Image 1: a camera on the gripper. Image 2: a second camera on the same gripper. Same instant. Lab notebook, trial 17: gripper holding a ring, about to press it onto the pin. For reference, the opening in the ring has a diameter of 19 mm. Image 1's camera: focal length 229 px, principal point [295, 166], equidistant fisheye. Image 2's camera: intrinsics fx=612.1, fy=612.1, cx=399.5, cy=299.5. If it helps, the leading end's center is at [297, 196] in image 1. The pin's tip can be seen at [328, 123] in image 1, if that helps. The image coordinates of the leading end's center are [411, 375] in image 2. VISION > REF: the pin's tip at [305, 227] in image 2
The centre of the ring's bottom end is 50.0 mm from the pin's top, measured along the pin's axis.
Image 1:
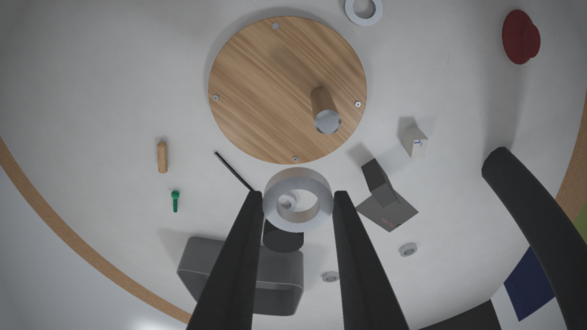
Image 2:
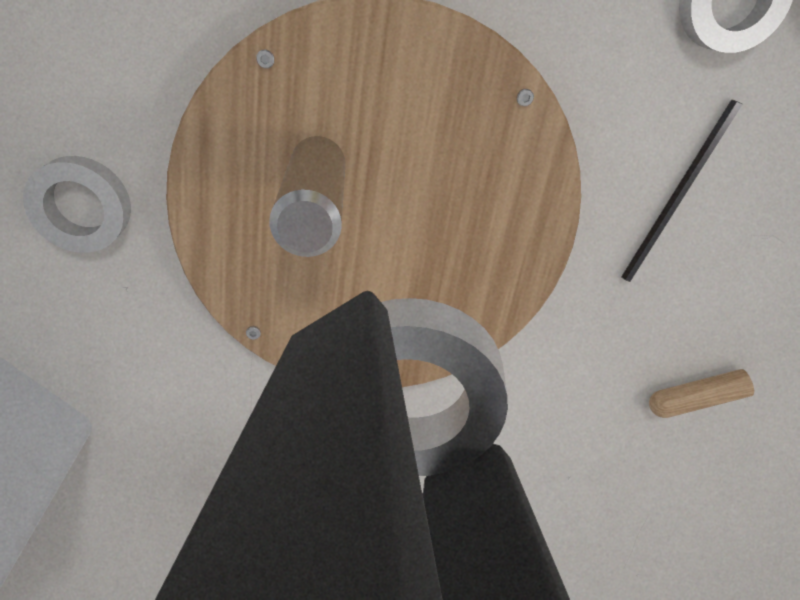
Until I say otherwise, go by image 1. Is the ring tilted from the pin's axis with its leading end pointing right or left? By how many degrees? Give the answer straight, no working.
left, 2°
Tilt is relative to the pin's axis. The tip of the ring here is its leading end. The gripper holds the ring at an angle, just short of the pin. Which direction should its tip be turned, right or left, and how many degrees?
Right, 2 degrees
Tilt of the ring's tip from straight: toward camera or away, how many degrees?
Away, 7°
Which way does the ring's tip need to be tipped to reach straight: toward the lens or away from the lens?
Toward the lens, by 7°.
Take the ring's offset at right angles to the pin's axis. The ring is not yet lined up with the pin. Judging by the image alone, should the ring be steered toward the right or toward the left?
Toward the right
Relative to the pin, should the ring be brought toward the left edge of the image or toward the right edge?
It should be brought toward the right edge.
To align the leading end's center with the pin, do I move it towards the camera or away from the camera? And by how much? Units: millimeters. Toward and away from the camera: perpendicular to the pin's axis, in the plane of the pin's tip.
towards, 10 mm
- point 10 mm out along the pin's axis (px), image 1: [330, 131]
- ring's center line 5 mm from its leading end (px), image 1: [298, 202]
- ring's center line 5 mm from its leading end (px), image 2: [410, 394]
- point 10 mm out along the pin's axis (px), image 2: [301, 244]
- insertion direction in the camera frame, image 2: [-0.06, -0.47, 0.88]
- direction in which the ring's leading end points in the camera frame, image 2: [0.06, -0.52, 0.85]
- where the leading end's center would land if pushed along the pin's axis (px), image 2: [395, 255]
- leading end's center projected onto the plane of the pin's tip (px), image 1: [297, 141]
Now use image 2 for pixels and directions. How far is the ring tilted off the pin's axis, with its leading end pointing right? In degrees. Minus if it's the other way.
+7
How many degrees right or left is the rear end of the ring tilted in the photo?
7° left.
